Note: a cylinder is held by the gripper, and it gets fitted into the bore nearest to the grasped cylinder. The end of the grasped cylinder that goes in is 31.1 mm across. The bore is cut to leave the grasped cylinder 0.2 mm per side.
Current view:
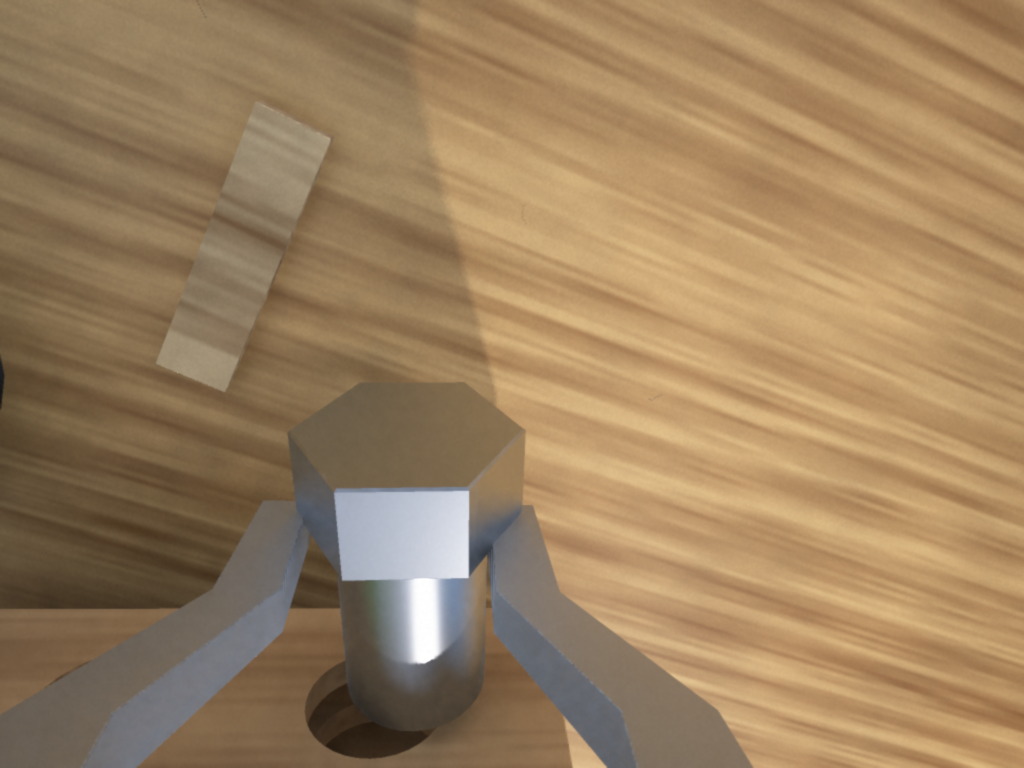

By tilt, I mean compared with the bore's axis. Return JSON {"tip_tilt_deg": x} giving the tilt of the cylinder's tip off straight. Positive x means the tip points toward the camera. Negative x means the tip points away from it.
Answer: {"tip_tilt_deg": -5.1}
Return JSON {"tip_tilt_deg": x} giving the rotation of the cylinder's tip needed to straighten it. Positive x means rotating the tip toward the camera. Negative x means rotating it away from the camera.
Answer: {"tip_tilt_deg": 5.1}
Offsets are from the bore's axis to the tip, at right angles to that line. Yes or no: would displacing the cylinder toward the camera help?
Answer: Yes
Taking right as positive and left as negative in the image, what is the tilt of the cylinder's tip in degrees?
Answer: 2.0°
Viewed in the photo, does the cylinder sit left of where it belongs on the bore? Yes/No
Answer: No
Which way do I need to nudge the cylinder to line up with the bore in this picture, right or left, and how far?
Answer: Left, 9.1 mm
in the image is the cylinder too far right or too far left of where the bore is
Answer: too far right
